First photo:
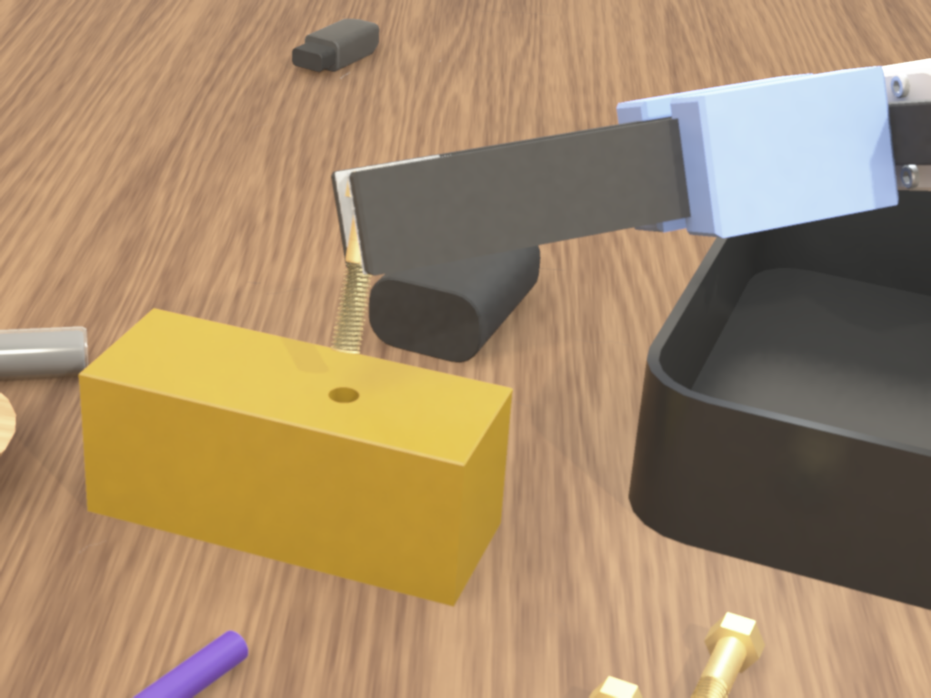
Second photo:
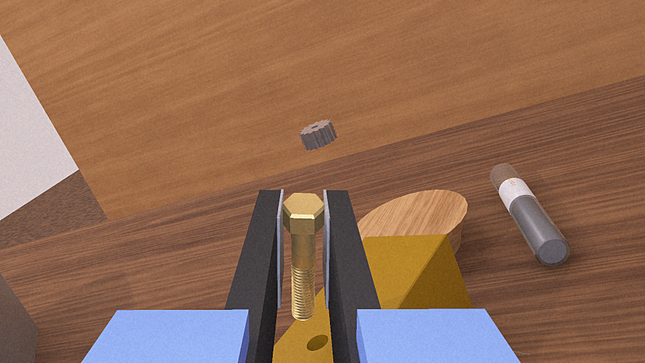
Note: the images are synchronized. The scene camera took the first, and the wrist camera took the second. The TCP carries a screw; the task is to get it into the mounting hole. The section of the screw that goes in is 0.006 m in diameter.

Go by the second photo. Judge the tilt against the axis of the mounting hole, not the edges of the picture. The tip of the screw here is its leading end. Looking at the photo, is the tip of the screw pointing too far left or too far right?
It's pointing too far left.
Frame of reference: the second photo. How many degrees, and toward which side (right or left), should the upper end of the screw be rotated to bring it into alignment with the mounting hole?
18° to the left
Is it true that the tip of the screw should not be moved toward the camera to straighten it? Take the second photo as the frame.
No
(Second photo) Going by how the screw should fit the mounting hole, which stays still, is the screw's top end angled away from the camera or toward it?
The top end is angled 20 degrees toward the camera.
